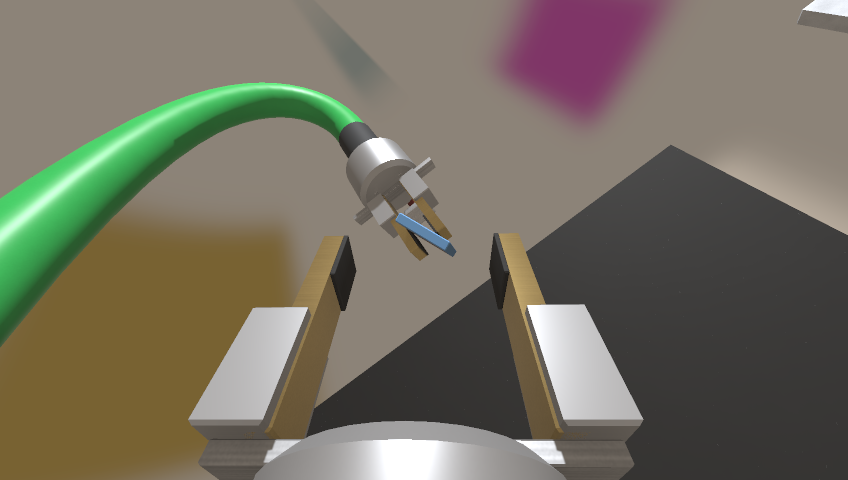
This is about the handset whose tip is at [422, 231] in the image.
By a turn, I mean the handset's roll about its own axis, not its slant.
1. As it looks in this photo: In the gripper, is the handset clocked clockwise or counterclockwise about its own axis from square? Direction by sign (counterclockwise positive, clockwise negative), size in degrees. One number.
22
